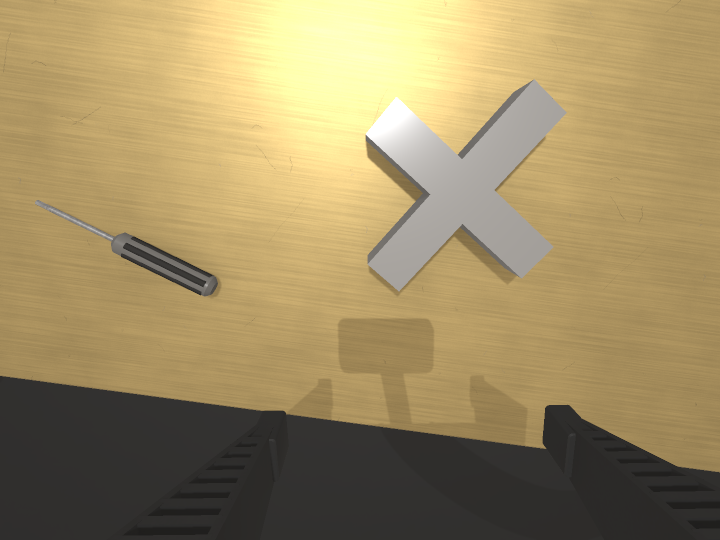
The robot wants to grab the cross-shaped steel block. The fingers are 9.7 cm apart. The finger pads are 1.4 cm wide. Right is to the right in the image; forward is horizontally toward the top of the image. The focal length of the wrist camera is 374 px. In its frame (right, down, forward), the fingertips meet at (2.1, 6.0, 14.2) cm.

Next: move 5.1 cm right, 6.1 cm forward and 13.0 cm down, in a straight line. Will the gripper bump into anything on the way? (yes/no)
yes

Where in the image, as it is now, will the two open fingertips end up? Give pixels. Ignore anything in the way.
(397, 229) and (540, 225)
